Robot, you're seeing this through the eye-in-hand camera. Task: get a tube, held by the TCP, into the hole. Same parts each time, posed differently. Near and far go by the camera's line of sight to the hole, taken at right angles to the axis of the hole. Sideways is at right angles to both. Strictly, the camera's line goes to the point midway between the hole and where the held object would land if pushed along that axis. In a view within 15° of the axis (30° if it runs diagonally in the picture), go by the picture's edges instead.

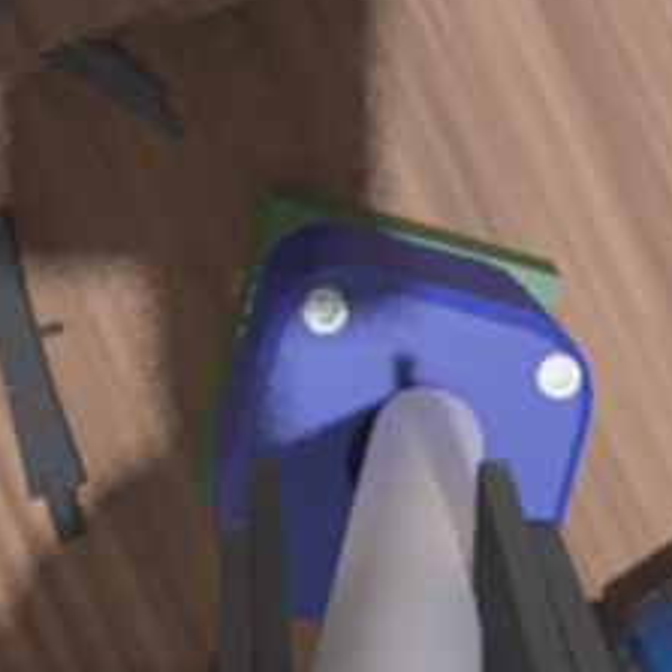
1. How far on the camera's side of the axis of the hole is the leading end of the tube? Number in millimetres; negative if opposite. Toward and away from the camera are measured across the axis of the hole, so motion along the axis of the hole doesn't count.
1.8
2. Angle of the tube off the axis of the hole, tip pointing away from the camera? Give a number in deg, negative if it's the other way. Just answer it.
5
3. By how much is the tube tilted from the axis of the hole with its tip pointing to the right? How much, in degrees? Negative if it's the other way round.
8
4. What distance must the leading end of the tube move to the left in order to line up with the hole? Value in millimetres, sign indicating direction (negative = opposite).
2.9
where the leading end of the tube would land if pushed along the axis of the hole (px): (424, 436)

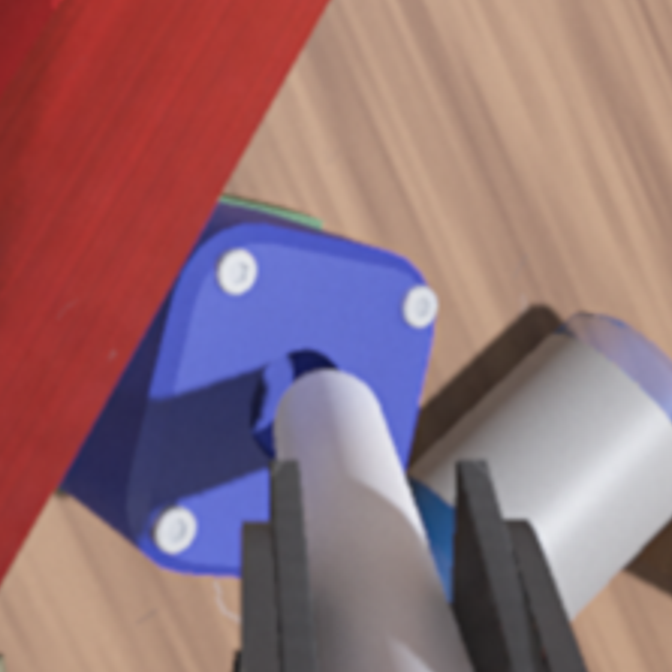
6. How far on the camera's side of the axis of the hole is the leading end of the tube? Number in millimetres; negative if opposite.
2.2
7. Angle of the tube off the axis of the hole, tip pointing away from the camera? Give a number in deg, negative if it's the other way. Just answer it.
27
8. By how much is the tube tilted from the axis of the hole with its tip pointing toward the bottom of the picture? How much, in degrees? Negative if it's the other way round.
-13
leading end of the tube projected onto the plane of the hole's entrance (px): (283, 401)

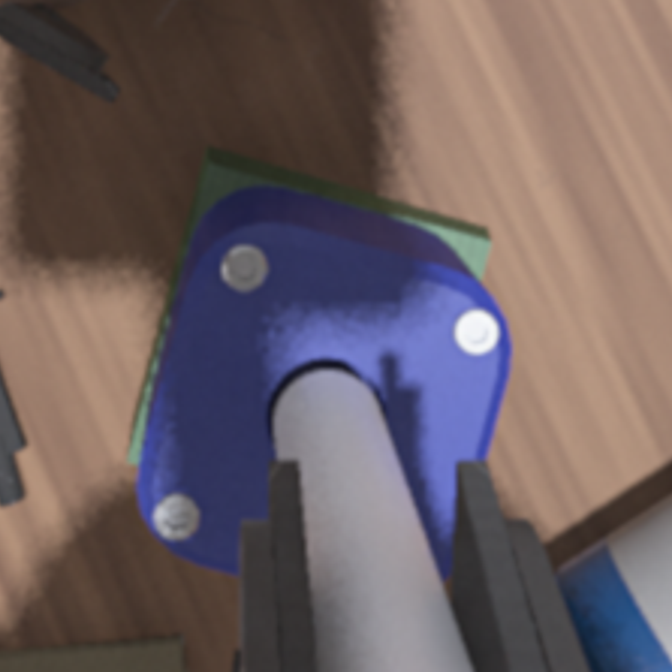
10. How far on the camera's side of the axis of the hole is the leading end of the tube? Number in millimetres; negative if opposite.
0.0
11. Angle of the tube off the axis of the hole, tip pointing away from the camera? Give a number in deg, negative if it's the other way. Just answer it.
0
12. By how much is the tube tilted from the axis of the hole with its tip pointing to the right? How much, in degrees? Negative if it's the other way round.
0
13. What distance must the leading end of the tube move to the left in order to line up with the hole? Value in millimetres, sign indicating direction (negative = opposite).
0.0
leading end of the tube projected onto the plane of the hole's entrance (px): (326, 417)
